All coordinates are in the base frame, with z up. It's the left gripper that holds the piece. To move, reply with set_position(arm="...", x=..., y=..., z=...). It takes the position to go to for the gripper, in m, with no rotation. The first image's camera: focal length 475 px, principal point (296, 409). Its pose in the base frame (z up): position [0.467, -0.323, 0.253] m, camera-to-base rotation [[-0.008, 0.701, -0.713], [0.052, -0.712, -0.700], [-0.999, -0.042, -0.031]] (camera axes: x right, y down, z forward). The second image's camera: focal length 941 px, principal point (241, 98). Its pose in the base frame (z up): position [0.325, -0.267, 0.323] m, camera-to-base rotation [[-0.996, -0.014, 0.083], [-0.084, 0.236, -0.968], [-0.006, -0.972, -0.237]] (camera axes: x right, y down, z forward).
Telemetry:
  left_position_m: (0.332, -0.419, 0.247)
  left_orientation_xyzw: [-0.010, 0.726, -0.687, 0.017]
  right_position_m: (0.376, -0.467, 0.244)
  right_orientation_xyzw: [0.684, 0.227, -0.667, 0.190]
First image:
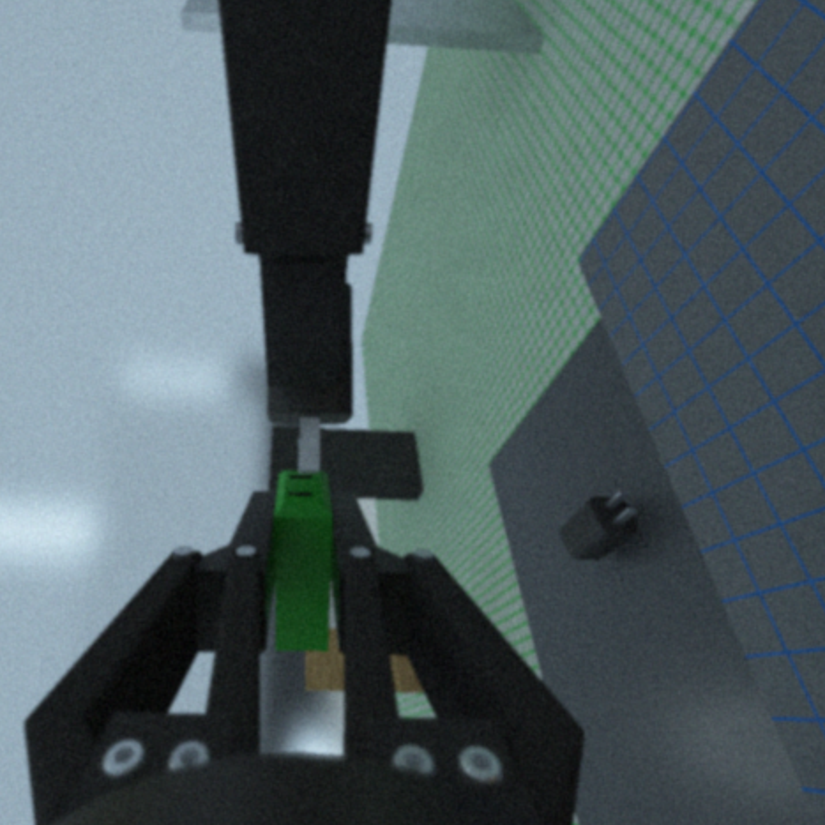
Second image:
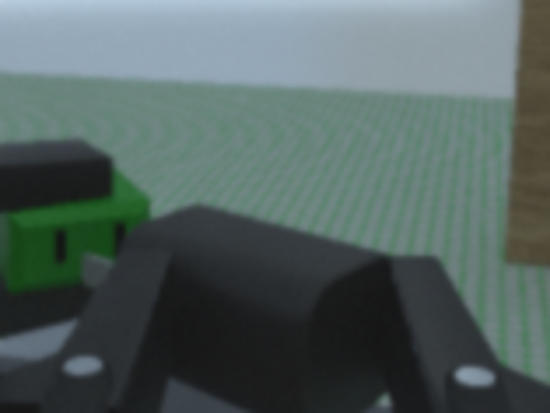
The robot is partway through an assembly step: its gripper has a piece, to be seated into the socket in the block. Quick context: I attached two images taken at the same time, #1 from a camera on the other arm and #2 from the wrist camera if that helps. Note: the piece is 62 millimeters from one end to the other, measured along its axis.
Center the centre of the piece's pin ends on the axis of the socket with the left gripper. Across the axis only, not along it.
set_position(arm="left", x=0.335, y=-0.418, z=0.250)

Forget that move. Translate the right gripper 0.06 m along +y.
set_position(arm="right", x=0.376, y=-0.407, z=0.244)
